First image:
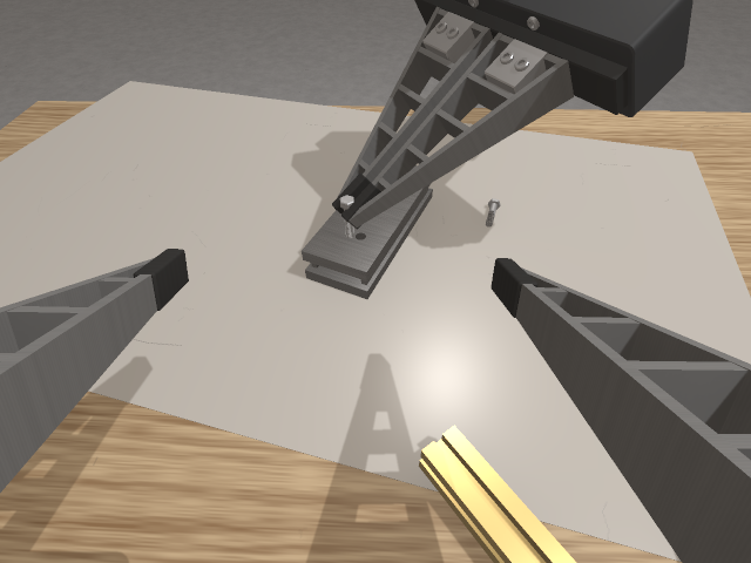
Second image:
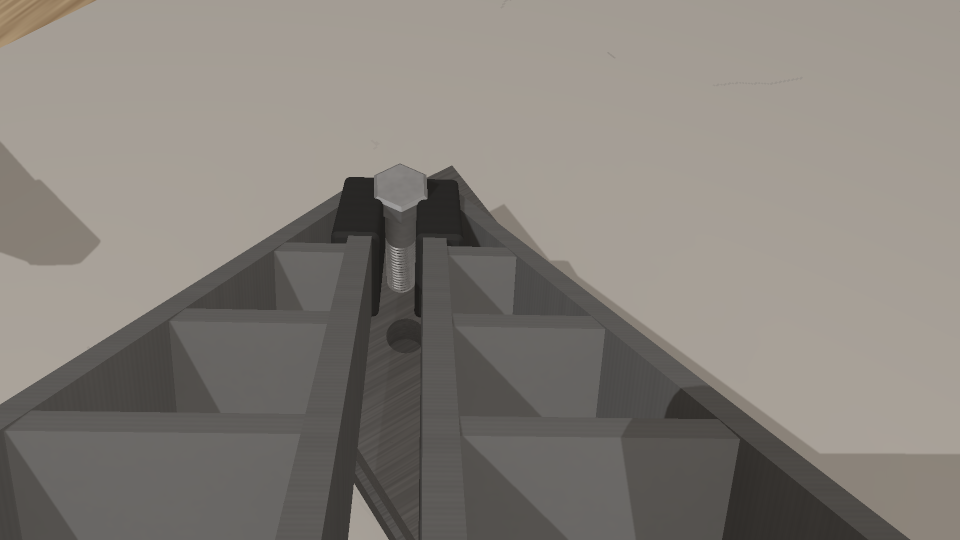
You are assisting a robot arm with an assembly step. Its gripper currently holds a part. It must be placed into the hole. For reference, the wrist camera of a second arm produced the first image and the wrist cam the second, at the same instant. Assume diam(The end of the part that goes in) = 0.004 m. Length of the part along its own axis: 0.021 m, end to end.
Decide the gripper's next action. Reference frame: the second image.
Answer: Shift the part 0.7 mm to the right and 6.3 mm nearer to the camera. Then push it straight in.
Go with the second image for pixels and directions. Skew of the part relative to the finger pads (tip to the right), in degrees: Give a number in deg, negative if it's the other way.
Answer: 0.0
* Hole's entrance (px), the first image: [360, 236]
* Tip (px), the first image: [350, 235]
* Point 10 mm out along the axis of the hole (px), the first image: [359, 220]
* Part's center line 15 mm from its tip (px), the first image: [347, 210]
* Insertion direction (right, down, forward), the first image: [0.00, 0.66, 0.75]
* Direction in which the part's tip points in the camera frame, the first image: [0.01, 0.66, 0.75]
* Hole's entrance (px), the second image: [405, 335]
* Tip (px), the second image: [400, 281]
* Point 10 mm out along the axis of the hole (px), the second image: [406, 299]
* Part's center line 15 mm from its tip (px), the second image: [400, 216]
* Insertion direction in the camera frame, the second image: [-0.07, 0.52, 0.85]
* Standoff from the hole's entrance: 3.9 mm
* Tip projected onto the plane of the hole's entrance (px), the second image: [400, 295]
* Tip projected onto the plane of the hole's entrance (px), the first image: [350, 241]
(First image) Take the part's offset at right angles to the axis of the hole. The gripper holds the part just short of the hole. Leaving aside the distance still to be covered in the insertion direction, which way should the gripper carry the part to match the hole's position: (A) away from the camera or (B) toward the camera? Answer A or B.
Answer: A
